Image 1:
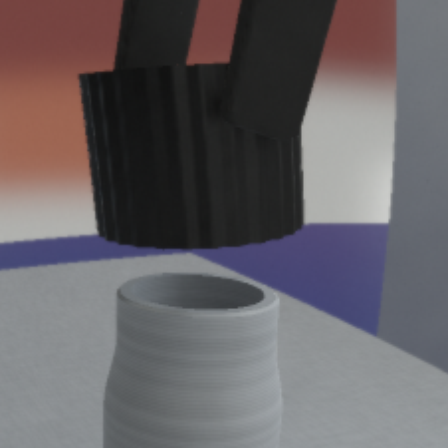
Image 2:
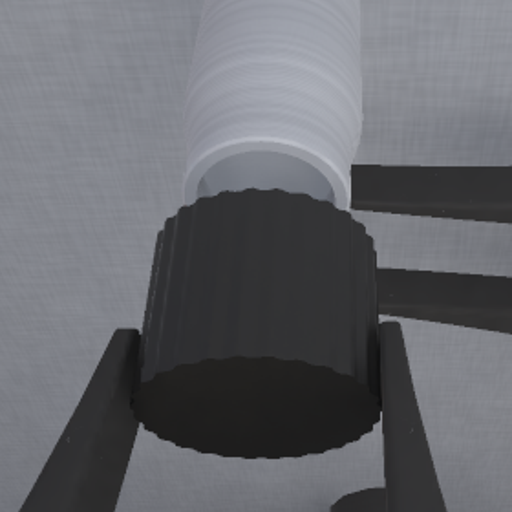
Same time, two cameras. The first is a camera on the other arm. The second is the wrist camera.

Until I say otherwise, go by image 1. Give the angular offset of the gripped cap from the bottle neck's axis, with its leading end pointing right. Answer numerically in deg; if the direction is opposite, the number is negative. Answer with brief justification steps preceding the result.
Leading end at (200, 223)
30 mm back along its center line: (187, 67)
If it were straight, that would be at (200, 67)
The difference has a component of 13.6 px left
At about 5.44 px/mm, that's 13.6 / 5.44 = 2.5 mm
Its tail end leans asin(2.5 / 30) = 5° that way, so its leading end points right
Answer: 5

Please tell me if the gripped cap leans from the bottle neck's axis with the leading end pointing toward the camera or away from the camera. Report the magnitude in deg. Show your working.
If it were straight, the gripped cap would be seen about 81° from end-on
It's seen about 78° from end-on
Its tail end leans 81 - 78 = 3° toward the camera, so its leading end points away from the camera
Answer: 3 deg away

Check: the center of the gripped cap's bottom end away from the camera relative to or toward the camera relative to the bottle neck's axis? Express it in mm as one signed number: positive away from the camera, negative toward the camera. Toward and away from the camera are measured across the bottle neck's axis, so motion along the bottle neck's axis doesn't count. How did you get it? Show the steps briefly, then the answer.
Image 1: leading end at (200, 223), bottle neck at (198, 290)
Image 2: leading end at (267, 257), bottle neck at (266, 202)
Let g be the gap along the axis, d the offset away from image 1's camera, and s the offset to the right in image 1
s ≈ 0.1 mm
In image 1 it looks 13.0 mm out along the axis: 0.97 g + 0.25 d = 13.0
In image 2 it looks 1.0 mm across the axis (right is positive): -0.93 d + 0.36 s = 1.0
Solving: g = 13.7 mm, d = -1.0 mm
Answer: -1.0

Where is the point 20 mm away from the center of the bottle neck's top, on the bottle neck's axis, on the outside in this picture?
(200, 190)

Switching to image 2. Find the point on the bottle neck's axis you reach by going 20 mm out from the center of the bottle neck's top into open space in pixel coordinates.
(259, 283)

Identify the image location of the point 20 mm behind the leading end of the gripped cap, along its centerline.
(261, 355)

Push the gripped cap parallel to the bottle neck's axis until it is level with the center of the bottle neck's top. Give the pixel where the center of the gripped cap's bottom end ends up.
(271, 203)

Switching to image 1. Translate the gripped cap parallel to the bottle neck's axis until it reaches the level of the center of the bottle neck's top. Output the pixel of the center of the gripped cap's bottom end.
(198, 292)

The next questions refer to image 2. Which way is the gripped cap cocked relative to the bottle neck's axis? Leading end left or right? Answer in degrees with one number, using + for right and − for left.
-1
